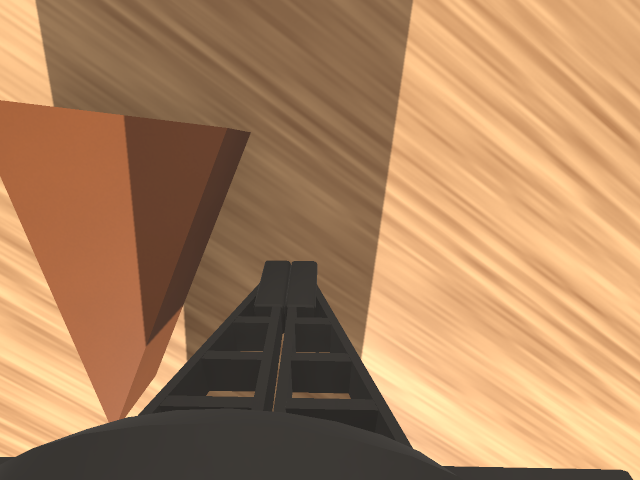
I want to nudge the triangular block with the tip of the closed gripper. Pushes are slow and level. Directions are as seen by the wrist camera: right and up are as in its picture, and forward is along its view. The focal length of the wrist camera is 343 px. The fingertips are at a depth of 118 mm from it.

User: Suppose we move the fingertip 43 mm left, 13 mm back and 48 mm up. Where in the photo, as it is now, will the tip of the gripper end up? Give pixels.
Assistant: [146, 122]

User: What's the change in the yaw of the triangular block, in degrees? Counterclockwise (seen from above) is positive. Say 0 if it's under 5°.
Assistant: 38

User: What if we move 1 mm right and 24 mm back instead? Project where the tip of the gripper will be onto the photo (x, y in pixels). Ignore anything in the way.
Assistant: [289, 282]

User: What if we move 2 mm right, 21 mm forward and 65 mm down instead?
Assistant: [300, 430]

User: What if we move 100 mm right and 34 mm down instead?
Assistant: [583, 373]

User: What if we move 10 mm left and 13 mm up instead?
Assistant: [263, 234]

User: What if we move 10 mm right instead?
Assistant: [320, 274]

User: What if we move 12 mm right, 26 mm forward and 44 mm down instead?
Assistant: [325, 372]
